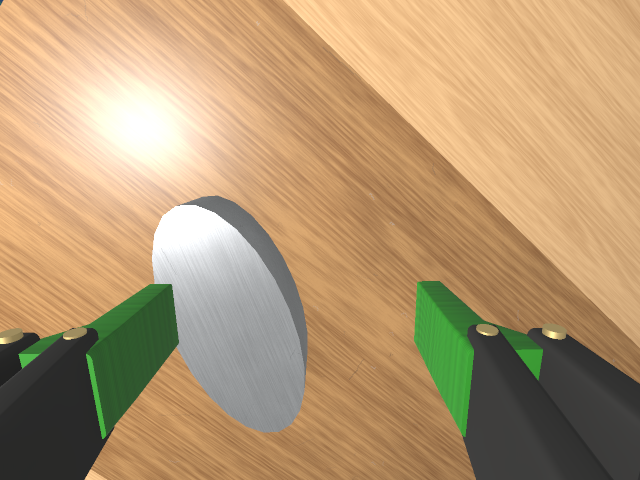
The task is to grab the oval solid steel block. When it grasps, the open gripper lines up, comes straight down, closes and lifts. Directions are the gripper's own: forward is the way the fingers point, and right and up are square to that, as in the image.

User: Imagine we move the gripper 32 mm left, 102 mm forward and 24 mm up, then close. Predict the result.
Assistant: A finger hits the oval solid steel block on the way in.

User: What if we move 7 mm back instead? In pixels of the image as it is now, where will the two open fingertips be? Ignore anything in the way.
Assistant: (166, 324) and (421, 322)

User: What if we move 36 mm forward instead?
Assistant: (208, 279) and (394, 277)

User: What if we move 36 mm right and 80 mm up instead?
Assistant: (269, 60) and (555, 55)

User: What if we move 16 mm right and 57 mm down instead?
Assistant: (233, 449) and (449, 448)

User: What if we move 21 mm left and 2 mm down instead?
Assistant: (117, 319) and (355, 317)

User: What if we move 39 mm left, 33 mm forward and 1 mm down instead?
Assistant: (117, 284) and (306, 282)

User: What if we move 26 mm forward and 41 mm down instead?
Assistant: (209, 374) and (395, 373)

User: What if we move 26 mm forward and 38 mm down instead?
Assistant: (209, 366) and (395, 365)
